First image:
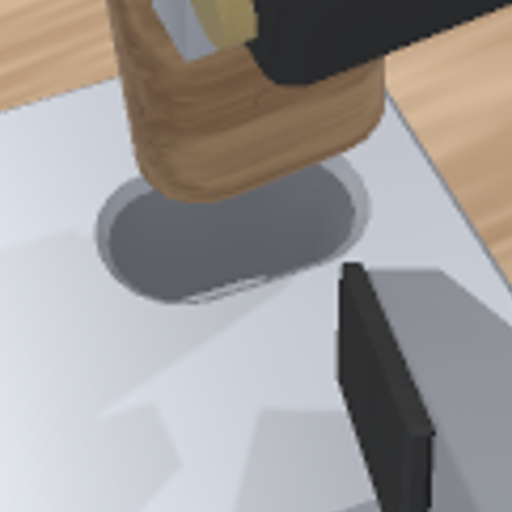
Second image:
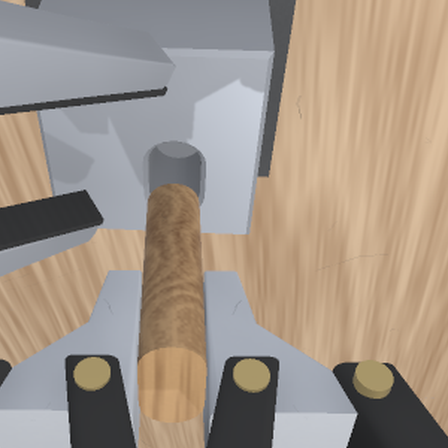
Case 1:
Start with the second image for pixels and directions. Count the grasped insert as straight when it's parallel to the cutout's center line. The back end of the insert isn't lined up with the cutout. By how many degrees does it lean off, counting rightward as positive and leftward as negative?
+2°
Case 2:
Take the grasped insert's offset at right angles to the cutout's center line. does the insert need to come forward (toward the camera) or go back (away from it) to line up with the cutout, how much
forward, 1.4 mm
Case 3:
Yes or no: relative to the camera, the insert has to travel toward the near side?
Yes
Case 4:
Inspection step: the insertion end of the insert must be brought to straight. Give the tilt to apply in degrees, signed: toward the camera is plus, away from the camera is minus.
8°
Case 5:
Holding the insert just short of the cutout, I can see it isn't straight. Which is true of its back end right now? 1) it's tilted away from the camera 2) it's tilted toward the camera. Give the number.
2
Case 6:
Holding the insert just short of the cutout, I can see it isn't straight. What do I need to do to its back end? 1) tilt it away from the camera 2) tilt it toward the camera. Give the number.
1
